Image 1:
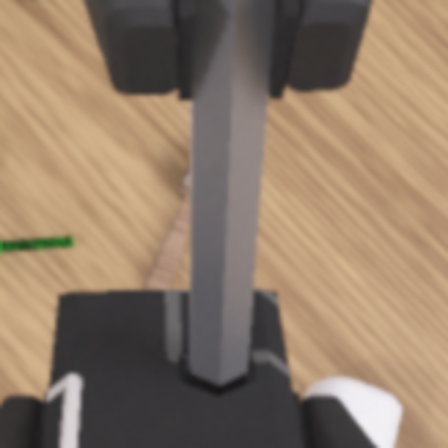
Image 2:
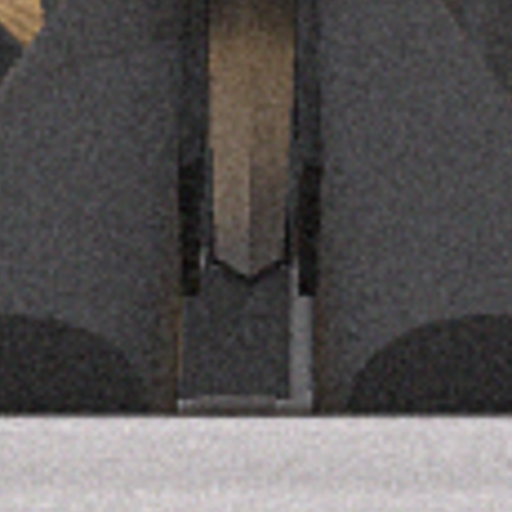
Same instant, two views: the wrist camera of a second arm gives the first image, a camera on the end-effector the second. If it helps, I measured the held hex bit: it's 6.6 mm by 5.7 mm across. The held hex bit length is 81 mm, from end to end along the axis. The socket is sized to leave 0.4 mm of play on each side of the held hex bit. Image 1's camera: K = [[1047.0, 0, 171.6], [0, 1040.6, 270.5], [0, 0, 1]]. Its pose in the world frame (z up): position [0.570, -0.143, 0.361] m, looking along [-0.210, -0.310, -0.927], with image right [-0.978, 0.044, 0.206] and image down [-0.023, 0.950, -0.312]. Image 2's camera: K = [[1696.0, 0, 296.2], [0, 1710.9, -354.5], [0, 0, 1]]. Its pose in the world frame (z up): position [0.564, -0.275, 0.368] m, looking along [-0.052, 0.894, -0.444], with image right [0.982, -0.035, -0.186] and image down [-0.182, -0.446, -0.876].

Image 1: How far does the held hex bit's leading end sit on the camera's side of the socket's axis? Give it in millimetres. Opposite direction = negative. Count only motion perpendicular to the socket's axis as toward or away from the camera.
0

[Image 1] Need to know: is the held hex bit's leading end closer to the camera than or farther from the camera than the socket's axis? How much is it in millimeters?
0 mm

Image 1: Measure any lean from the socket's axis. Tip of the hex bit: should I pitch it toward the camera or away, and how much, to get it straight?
Toward, 12°
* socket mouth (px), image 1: (216, 366)
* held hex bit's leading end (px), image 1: (218, 361)
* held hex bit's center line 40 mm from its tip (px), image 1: (230, 39)
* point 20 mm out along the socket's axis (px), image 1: (222, 203)
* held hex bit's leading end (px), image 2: (249, 239)
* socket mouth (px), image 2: (251, 239)
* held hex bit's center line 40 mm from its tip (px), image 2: (251, 12)
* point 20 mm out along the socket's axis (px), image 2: (247, 194)
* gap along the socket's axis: 1 mm
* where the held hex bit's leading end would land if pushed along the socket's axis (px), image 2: (249, 240)
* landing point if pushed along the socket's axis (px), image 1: (217, 365)
